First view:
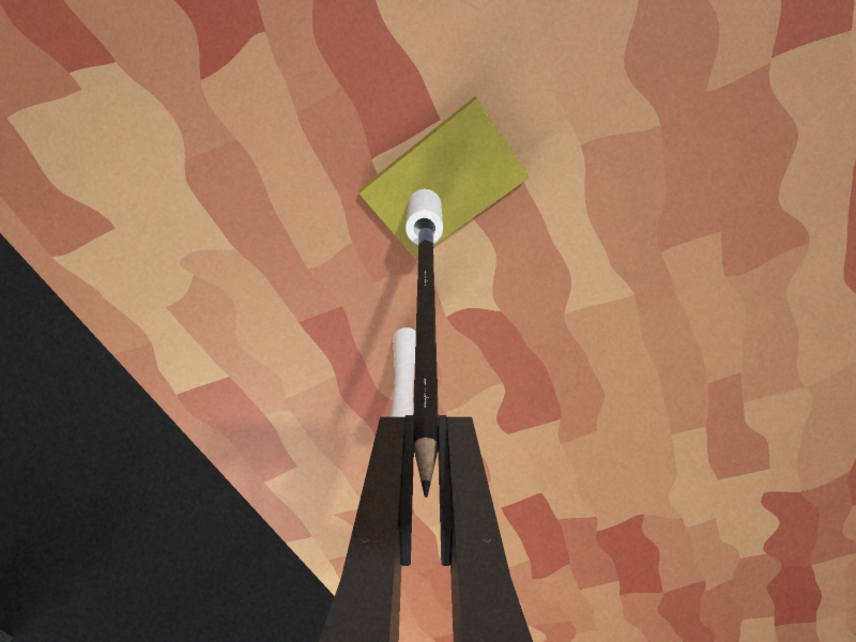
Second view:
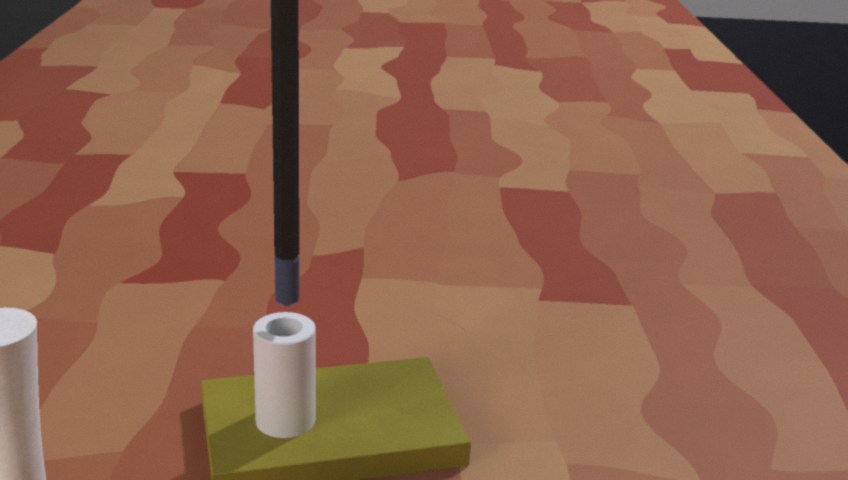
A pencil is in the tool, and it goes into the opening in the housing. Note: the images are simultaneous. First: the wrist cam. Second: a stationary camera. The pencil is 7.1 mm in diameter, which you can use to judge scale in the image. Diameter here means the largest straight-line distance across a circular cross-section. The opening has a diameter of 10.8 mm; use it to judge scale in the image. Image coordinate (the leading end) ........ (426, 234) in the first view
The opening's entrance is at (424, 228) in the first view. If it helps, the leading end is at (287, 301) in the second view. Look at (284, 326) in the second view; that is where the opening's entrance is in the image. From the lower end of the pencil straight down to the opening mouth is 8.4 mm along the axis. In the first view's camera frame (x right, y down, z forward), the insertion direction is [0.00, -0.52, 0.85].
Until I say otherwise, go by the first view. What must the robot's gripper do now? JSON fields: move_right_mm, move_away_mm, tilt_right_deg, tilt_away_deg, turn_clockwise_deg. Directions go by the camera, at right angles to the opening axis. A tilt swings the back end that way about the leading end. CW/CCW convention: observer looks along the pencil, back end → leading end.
{"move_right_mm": -0.8, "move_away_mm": 0.6, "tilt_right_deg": 0, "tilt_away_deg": 0, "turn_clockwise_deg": 0}

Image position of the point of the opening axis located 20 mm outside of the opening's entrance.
(424, 245)

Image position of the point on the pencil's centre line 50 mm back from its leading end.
(426, 283)

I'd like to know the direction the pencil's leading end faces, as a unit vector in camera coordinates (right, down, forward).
[0.00, -0.52, 0.86]

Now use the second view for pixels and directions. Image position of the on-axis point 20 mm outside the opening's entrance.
(283, 266)

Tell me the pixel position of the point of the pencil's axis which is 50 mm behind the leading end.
(285, 138)

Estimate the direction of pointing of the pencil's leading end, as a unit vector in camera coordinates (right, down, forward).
[-0.05, 0.90, 0.43]

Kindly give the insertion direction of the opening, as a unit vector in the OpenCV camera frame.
[-0.05, 0.90, 0.43]

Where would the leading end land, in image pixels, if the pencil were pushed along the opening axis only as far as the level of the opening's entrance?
(287, 326)

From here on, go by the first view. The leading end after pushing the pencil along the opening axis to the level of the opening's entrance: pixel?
(426, 227)
